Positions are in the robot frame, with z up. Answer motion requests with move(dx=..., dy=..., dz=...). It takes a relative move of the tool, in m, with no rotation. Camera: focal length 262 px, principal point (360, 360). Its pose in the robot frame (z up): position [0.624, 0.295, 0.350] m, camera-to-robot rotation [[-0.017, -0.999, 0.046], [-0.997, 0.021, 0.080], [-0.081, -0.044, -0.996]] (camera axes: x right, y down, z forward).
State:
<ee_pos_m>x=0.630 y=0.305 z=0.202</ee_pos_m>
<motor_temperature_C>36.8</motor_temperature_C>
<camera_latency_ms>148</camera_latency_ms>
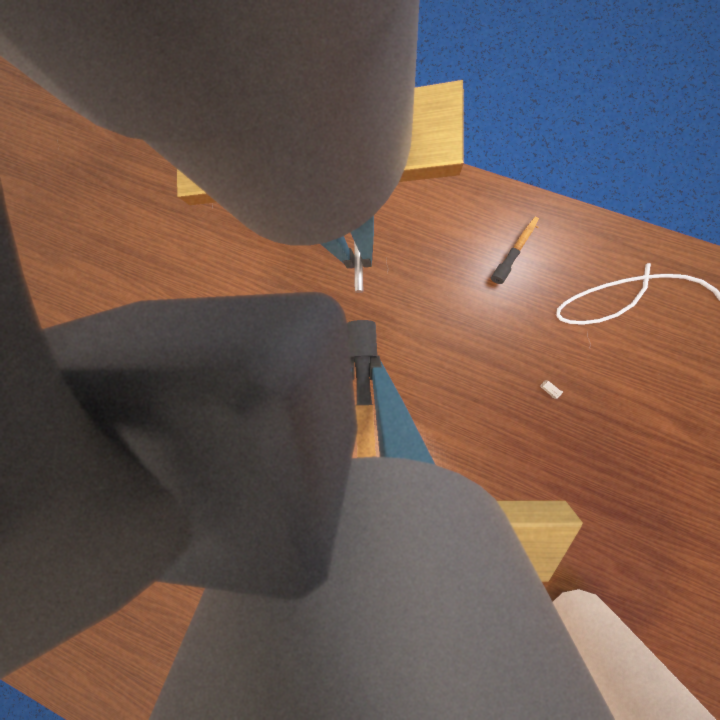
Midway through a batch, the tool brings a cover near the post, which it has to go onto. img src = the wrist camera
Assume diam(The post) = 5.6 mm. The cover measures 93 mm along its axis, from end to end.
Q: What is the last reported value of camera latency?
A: 148 ms
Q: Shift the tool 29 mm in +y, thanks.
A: move(dx=0.000, dy=0.029, dz=0.000)
